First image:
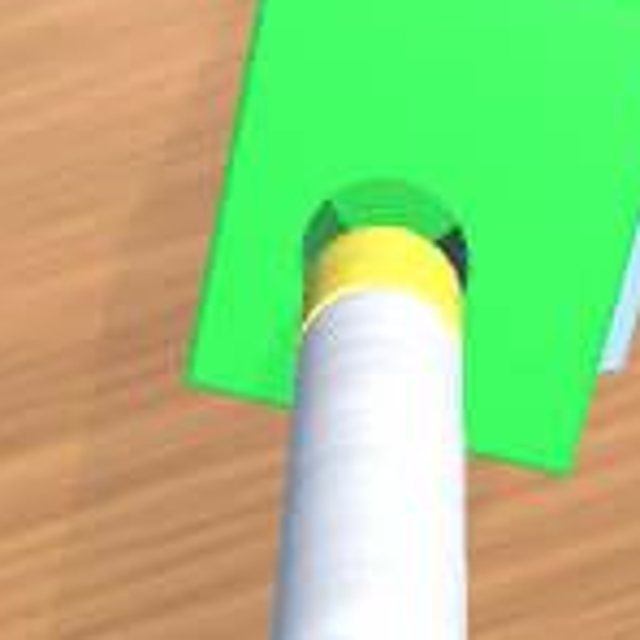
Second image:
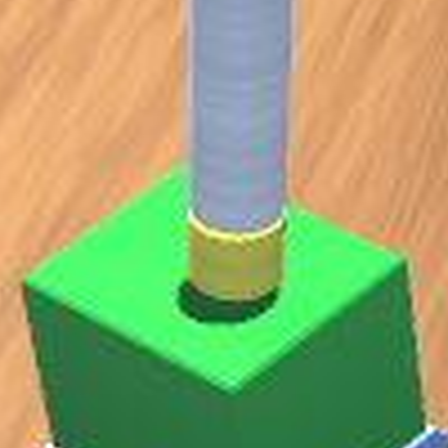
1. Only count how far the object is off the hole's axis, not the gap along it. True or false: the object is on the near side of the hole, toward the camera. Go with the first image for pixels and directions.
False
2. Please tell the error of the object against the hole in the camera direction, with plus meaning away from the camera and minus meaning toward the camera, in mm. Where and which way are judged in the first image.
+1.4 mm
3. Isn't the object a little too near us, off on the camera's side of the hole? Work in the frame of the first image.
No
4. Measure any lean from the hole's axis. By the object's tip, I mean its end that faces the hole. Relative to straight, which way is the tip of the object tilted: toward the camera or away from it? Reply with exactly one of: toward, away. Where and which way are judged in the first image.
toward
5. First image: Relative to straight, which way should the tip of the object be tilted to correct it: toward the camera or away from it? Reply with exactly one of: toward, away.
away
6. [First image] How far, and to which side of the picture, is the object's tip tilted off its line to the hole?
3° to the left
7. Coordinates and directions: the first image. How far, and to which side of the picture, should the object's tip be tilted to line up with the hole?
3° to the right
